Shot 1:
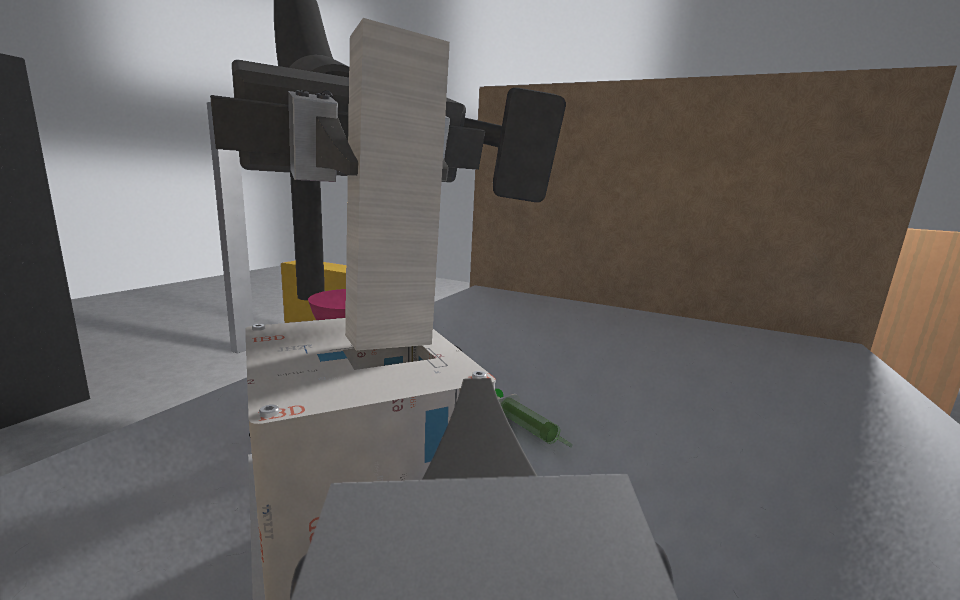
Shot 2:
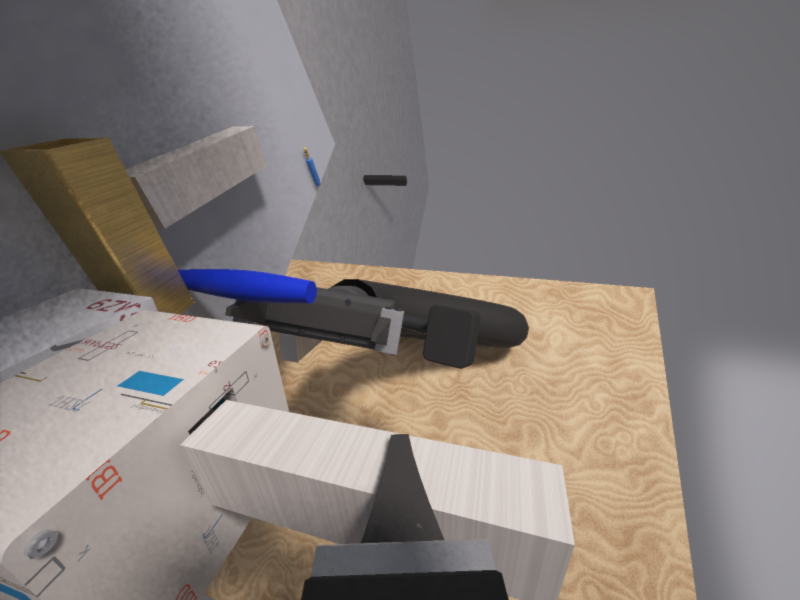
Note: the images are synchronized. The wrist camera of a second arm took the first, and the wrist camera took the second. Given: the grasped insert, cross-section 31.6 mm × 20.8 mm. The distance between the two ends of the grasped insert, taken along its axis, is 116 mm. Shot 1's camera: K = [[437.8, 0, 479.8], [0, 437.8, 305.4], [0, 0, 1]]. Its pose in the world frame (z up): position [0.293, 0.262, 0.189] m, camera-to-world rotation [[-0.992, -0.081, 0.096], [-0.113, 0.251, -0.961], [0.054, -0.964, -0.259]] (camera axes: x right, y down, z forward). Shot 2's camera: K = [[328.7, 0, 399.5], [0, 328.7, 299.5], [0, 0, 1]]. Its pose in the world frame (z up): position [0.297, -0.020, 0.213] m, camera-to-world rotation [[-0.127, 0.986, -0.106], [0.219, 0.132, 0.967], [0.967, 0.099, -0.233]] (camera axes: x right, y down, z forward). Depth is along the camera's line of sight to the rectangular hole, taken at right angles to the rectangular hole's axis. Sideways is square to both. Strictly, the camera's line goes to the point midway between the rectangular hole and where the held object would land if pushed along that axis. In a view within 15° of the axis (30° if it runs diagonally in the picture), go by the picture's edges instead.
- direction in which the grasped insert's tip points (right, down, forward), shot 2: [-0.96, -0.07, 0.28]
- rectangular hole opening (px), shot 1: (388,354)
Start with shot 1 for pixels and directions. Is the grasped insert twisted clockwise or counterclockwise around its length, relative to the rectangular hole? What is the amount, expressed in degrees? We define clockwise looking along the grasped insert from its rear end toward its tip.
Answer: 0 degrees
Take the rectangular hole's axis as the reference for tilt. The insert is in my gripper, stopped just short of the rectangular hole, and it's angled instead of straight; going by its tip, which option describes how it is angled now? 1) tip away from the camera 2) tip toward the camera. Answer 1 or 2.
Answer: 2
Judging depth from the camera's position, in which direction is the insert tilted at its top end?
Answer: Away from the camera's position
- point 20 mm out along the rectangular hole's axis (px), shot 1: (388,307)
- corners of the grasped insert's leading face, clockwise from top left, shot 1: (345,335), (415,331), (431,344), (356,350)
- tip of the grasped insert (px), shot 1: (388,340)
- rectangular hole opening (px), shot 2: (223,438)
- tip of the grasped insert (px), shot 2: (218,451)
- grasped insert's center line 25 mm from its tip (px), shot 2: (275,465)
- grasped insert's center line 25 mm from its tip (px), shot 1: (390,282)
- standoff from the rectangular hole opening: 3.8 mm
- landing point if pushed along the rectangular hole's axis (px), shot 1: (388,348)
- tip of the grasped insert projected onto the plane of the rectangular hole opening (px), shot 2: (210,449)
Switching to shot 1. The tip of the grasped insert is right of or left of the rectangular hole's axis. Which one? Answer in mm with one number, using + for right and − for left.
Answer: -0.3
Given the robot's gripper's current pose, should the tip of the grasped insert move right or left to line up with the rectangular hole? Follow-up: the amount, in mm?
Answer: 0.3 mm right
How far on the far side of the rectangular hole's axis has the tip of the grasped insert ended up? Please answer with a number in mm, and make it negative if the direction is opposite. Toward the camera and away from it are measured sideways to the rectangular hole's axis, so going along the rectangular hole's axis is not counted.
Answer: 6.7
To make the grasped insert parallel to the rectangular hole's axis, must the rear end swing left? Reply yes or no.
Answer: yes
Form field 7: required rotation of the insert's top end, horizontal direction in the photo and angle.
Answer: Left, 2°
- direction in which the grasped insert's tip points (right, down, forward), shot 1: [-0.08, 0.97, 0.21]
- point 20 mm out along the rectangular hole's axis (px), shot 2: (268,448)
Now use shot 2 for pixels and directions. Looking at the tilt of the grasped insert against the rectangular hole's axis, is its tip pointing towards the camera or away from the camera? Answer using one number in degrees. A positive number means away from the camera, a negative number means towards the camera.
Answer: 3
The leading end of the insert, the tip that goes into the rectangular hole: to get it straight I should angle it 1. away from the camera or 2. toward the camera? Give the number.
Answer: 2
